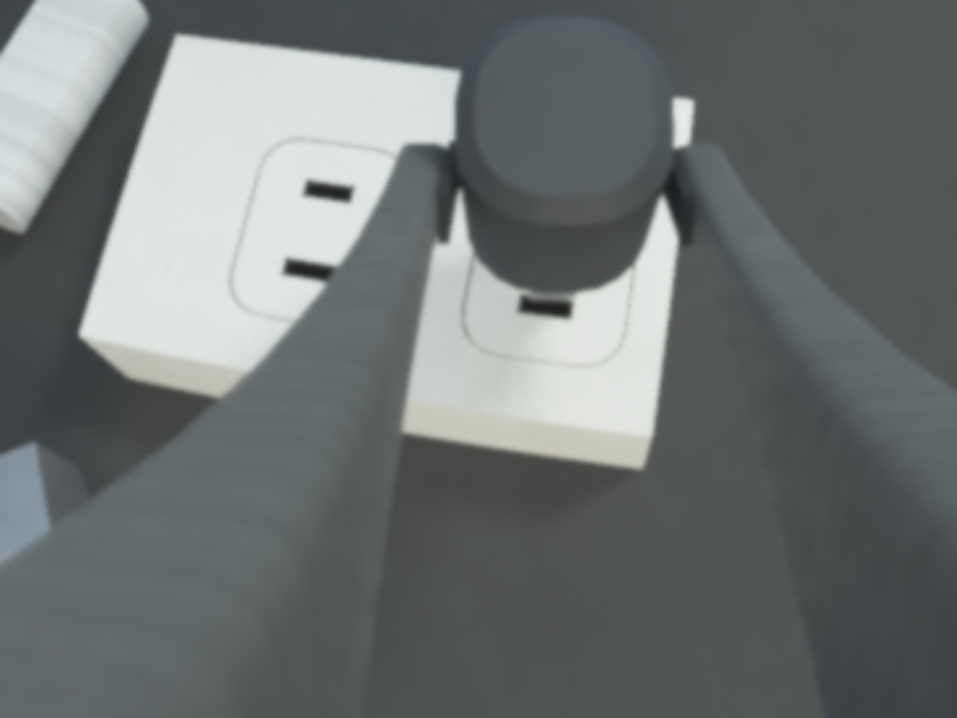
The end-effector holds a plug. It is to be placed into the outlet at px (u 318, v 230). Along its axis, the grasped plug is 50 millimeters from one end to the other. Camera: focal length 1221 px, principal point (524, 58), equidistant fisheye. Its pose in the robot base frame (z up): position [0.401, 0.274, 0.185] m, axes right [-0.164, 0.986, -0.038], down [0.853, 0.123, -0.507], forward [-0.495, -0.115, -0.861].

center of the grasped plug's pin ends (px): (553, 251)
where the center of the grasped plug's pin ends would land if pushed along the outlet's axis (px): (553, 258)
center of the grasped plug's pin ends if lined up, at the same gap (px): (314, 223)
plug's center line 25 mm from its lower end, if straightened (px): (549, 176)
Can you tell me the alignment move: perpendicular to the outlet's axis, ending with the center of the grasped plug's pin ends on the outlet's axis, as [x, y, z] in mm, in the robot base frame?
[1.1, -34.6, 0.0]
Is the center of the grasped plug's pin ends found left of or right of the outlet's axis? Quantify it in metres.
0.0316 m right
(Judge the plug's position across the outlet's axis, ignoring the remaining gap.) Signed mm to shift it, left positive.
31.6 mm
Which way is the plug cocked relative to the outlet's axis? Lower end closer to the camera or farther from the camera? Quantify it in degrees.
5° farther
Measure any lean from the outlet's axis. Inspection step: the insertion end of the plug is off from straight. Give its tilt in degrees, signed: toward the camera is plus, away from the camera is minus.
-5°
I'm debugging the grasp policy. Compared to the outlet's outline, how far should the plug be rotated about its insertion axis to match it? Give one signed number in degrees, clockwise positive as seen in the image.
9°
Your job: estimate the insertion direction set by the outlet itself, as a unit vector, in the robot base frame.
[0.00, 0.00, -1.00]
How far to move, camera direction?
14.2 mm away from the camera.
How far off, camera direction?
14.2 mm too close to the camera.
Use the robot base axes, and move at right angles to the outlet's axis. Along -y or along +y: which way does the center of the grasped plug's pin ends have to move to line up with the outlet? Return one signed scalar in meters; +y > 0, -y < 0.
-0.0346
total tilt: 5°
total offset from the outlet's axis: 0.0346 m
